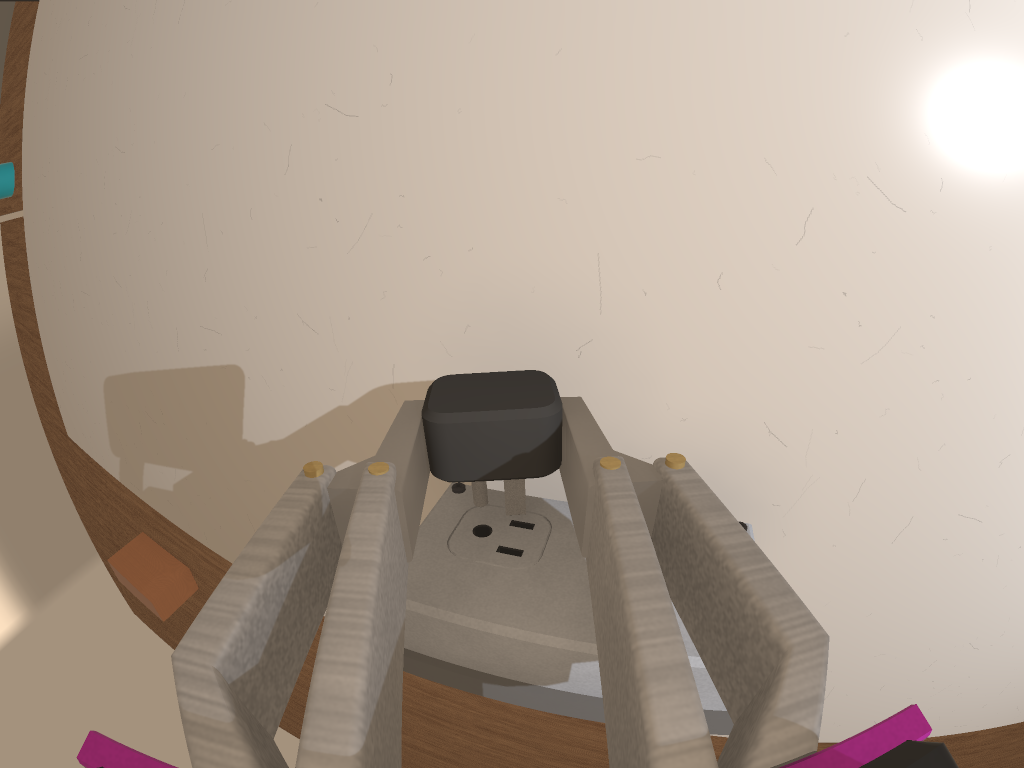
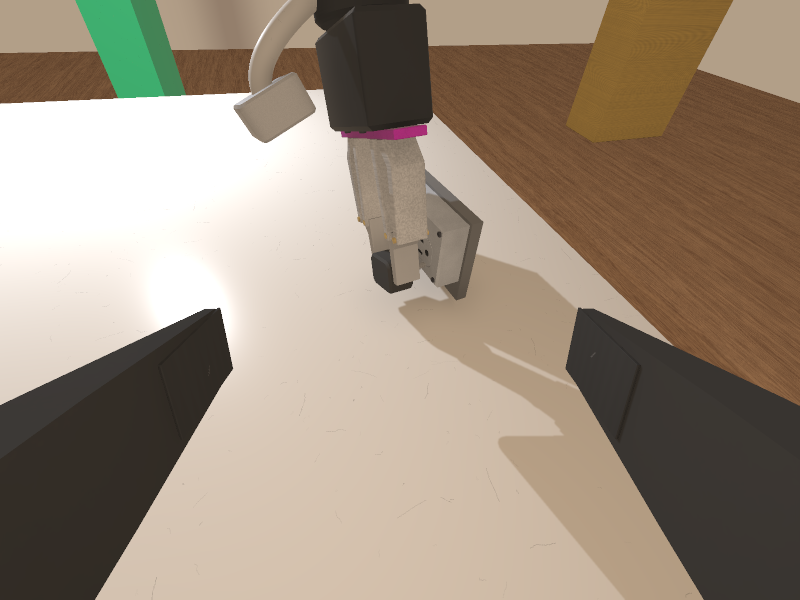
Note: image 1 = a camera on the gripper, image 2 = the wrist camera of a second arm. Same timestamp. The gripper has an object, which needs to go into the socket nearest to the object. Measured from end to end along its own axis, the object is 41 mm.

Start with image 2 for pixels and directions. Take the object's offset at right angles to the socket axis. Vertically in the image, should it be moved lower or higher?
Higher
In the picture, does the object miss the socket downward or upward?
It misses downward in the picture.
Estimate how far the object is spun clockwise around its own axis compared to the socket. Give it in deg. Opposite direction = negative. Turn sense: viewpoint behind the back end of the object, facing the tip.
-20
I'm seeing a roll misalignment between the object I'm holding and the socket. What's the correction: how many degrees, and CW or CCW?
20° CW
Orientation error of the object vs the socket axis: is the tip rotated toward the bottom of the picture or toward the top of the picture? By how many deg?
down, 1°
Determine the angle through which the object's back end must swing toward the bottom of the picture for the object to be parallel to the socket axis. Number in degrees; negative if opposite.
1
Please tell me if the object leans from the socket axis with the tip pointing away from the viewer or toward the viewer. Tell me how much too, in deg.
away, 2°
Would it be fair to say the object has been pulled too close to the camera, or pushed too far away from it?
pushed
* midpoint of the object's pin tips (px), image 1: (499, 502)
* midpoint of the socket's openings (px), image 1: (500, 534)
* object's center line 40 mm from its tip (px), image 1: (491, 391)
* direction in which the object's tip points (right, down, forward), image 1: [0.04, 0.91, 0.41]
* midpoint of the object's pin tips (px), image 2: (421, 262)
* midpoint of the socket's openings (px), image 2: (423, 249)
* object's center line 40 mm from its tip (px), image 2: (380, 273)
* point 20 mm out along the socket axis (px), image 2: (403, 254)
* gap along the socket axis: 3.4 mm
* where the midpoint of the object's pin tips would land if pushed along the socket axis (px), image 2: (424, 261)
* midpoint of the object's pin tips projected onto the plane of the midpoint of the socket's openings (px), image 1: (499, 510)
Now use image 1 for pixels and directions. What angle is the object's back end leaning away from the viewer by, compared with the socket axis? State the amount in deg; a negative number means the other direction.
-1
